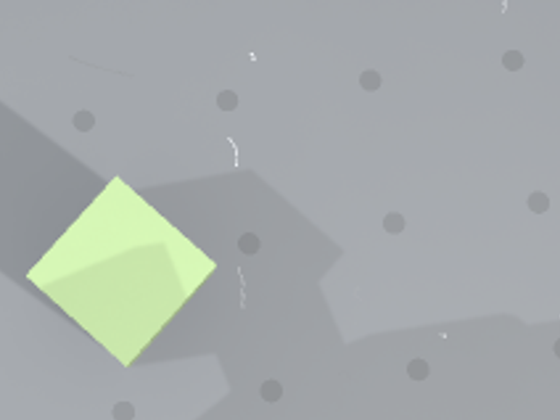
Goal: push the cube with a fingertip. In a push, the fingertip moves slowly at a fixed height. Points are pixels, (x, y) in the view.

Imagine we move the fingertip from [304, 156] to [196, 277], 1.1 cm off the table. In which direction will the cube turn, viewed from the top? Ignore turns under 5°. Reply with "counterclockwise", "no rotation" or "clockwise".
clockwise
